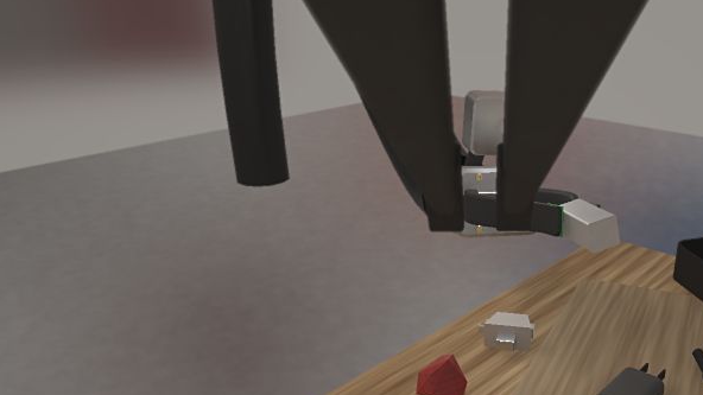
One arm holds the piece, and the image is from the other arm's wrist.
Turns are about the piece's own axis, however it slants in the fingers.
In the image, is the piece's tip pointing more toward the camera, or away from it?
toward
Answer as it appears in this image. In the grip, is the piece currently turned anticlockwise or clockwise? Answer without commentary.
anticlockwise
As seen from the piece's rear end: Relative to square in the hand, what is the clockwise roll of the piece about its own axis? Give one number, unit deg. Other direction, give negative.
16
